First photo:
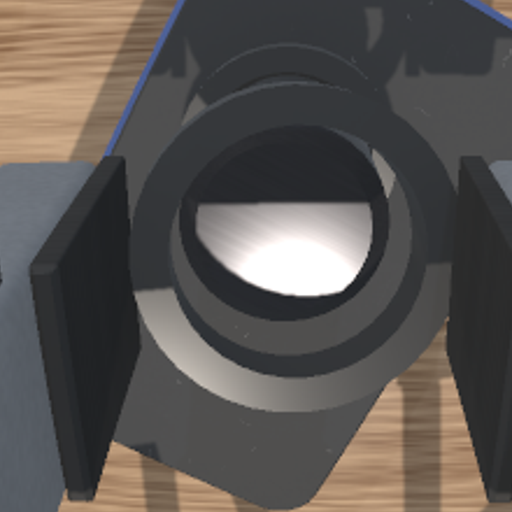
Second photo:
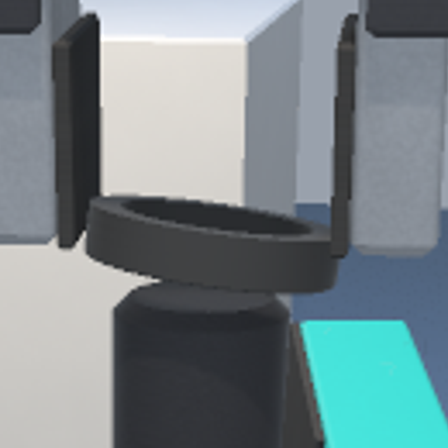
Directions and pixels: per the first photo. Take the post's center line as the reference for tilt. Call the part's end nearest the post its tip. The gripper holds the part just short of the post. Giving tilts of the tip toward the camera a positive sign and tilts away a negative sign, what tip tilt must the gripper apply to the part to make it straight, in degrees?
+4.8°

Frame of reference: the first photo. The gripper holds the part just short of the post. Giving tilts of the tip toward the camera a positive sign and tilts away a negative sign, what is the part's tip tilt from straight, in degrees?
-4.8°

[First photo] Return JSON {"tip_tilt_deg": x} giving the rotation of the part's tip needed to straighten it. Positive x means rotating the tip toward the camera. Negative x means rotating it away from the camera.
{"tip_tilt_deg": 4.8}

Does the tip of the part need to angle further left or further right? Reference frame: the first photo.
Further right

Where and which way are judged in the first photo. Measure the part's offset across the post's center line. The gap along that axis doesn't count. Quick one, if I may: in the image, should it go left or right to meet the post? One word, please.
left

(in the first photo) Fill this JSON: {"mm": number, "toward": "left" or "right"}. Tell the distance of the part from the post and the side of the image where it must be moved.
{"mm": 0.9, "toward": "left"}

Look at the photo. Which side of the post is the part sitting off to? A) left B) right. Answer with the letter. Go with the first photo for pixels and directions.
B
